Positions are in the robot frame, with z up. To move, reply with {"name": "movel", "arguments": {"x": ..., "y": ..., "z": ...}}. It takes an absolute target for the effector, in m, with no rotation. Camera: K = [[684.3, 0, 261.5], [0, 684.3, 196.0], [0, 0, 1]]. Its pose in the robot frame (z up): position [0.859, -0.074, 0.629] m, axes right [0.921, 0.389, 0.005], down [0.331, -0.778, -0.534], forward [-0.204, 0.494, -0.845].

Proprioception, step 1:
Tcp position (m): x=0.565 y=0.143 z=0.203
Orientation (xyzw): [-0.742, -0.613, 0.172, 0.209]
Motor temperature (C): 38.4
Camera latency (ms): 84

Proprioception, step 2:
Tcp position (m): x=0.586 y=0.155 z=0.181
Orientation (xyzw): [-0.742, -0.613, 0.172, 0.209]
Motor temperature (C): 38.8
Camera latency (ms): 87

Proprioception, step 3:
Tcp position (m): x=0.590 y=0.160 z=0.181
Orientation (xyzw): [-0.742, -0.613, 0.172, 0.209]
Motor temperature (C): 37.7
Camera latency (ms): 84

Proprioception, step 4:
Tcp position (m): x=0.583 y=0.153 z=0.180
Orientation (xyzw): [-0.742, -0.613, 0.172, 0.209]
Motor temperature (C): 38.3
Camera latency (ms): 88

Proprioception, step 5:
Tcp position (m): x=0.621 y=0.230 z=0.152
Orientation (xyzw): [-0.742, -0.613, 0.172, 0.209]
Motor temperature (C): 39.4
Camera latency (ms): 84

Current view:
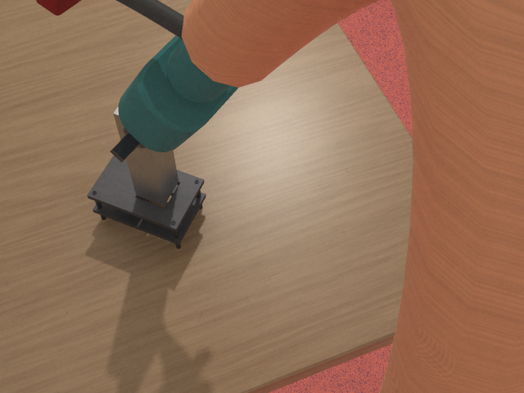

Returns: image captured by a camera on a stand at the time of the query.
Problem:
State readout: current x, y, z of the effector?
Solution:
x=0.621 y=0.230 z=0.152

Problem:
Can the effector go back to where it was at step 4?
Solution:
{"name": "movel", "arguments": {"x": 0.583, "y": 0.153, "z": 0.180}}
